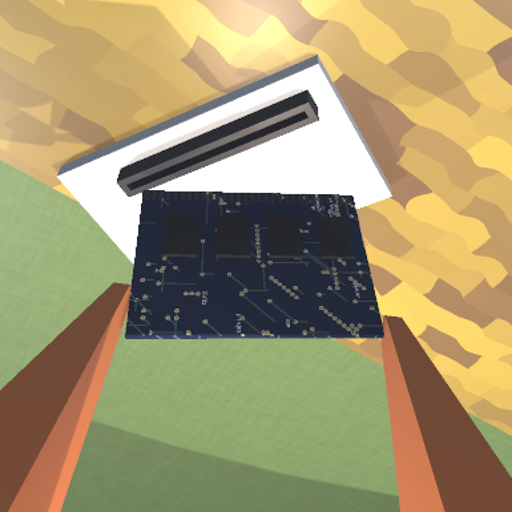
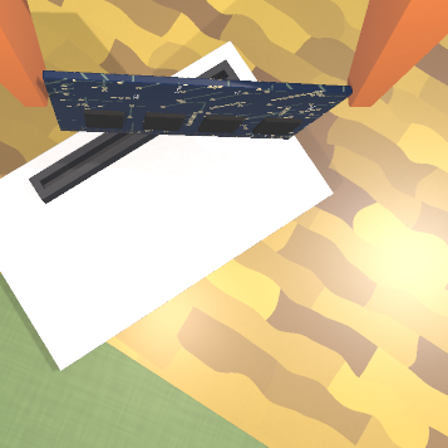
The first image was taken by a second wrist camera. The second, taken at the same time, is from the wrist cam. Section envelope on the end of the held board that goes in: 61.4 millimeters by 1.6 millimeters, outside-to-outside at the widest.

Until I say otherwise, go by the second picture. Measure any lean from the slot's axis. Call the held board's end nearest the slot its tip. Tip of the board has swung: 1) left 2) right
1
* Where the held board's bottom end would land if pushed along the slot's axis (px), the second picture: (176, 144)
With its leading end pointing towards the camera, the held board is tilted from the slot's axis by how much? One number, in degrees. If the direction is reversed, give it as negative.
-4
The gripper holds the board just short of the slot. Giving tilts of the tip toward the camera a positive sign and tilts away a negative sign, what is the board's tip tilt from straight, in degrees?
-4°
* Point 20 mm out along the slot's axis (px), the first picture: (207, 197)
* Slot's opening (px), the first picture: (213, 152)
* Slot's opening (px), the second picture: (135, 127)
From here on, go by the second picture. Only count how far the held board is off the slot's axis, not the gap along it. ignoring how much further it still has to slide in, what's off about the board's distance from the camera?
it's too close
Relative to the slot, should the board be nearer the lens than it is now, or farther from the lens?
Farther
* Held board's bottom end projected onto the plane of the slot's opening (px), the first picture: (251, 167)
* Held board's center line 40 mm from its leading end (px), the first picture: (256, 312)
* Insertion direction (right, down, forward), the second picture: [-0.05, 0.15, 0.99]
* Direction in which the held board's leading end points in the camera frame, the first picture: [-0.06, -0.59, 0.81]
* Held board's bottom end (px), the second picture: (177, 132)
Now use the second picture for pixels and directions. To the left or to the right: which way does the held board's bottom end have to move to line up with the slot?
Left
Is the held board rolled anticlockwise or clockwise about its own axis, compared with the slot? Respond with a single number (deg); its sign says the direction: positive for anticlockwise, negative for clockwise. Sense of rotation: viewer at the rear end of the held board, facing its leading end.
-33
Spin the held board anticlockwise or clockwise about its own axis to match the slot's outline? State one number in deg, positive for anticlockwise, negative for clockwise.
33
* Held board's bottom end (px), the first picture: (249, 193)
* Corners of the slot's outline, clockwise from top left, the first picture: (126, 184), (304, 111), (308, 117), (130, 190)
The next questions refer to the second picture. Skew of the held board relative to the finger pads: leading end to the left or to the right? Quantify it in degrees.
Left, 8°
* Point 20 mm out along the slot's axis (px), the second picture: (132, 105)
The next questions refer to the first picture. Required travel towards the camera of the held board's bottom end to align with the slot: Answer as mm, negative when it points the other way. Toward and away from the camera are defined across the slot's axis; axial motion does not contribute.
4.4
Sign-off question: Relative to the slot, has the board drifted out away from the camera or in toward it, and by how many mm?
Out away from the camera, 4.4 mm
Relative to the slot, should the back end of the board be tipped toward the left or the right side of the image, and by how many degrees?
Toward the left side, 5 degrees
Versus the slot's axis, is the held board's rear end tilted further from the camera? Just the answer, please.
Yes
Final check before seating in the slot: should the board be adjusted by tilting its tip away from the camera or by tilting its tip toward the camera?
It should be adjusted by tilting its tip 4° away from the camera.
